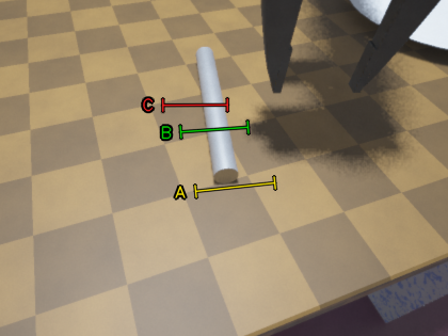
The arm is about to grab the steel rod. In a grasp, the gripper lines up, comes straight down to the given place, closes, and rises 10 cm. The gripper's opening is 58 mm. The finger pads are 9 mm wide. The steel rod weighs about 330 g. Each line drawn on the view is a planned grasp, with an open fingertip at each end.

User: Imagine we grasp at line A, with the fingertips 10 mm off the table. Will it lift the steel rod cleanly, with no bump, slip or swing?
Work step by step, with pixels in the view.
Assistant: Open fingertips: (195, 191) and (274, 182)
Way in: clear.
Between the pads: nothing. They close 6 mm to the side of it.
Answer: No.
